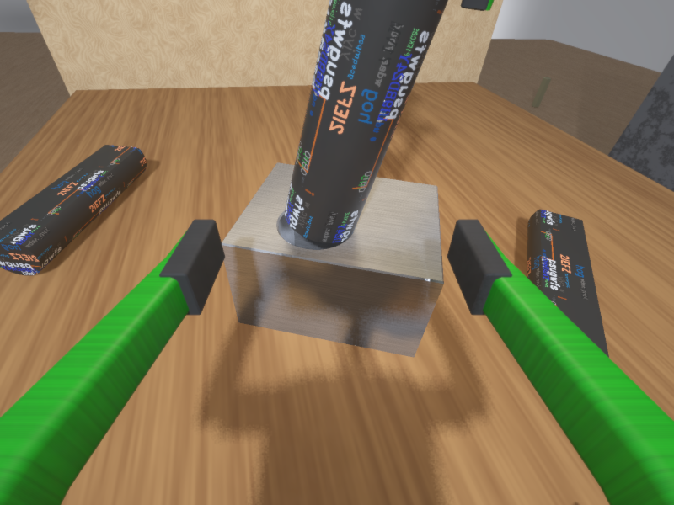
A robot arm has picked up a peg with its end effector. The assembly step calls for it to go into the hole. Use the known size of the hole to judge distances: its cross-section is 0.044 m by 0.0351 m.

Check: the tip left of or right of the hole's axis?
Right

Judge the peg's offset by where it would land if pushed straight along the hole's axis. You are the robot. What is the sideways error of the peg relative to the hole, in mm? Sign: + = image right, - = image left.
+3 mm

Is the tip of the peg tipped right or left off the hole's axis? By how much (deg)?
12° left

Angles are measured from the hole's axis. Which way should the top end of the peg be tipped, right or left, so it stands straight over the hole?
It should be tipped left.

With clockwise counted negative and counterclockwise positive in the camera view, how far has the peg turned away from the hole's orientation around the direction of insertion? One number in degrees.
-8°

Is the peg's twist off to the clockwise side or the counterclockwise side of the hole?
clockwise

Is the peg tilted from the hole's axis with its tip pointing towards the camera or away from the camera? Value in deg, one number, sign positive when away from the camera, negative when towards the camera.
1

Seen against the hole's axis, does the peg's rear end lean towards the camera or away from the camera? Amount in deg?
1° towards
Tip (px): (320,218)
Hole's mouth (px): (315,223)
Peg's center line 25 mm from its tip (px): (331,182)
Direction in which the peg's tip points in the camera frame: [-0.27, 0.70, 0.66]
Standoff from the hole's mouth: 5 mm
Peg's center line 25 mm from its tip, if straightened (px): (321,180)
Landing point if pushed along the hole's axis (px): (320,225)
